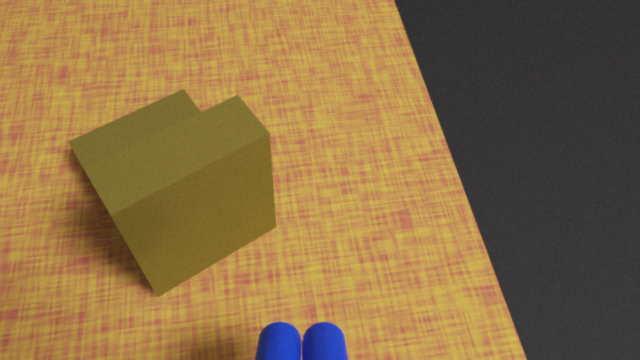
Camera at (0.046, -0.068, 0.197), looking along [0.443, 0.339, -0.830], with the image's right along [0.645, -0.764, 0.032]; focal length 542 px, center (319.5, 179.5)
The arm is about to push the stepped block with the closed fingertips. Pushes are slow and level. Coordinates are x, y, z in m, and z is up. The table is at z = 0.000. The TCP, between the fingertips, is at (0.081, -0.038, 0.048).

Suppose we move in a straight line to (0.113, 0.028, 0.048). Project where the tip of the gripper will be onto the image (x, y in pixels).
(220, 147)

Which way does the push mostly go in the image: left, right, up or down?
up

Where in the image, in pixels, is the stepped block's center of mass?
(179, 186)

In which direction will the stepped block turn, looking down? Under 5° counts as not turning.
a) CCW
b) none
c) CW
a
